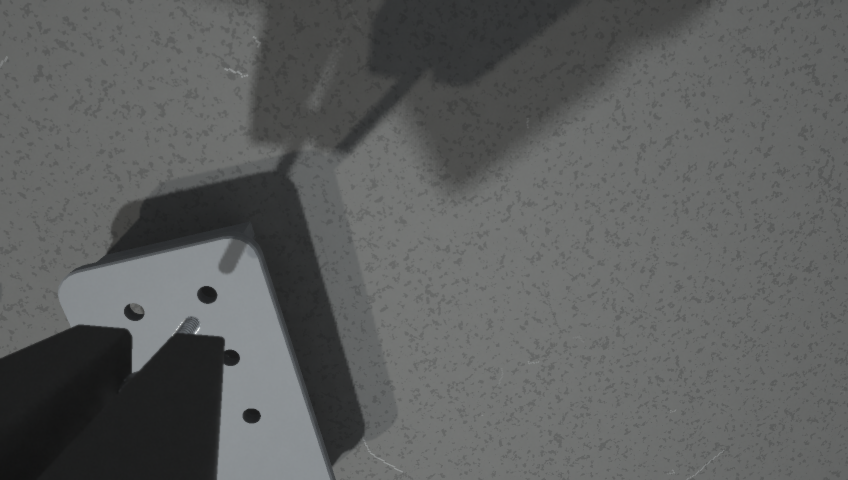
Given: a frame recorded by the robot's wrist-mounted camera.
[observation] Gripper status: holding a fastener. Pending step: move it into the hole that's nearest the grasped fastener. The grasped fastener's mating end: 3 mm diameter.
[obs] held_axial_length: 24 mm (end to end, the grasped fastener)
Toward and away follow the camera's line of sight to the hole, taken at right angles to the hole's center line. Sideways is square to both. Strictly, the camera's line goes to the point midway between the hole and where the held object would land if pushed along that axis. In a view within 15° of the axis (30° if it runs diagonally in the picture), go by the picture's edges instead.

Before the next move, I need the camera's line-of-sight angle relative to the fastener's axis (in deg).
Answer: 29°
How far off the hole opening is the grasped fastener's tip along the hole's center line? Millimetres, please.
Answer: 10 mm
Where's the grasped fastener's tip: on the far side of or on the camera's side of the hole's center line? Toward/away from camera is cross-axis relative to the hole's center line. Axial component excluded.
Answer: Far side
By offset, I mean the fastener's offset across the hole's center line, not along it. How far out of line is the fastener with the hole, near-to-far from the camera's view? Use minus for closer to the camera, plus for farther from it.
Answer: +1 mm
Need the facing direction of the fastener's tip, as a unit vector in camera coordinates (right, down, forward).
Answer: [-0.09, -0.26, 0.96]
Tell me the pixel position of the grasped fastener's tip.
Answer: [192, 323]
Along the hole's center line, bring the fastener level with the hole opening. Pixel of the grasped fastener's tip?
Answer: [207, 298]
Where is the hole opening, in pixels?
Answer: [207, 294]
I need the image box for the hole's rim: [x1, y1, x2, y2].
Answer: [197, 286, 217, 303]
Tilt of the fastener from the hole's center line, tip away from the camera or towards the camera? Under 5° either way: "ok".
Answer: ok
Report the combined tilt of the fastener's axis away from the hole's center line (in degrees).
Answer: 3°
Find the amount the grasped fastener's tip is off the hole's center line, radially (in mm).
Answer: 1 mm
